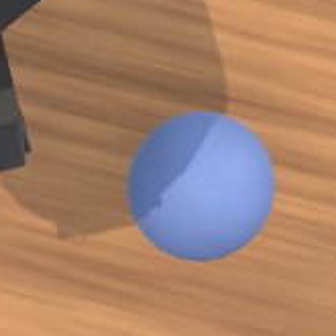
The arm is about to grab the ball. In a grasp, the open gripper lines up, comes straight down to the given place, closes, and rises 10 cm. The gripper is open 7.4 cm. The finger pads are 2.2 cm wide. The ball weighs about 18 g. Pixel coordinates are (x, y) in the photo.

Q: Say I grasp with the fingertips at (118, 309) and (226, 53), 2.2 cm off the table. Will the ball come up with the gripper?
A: Yes.
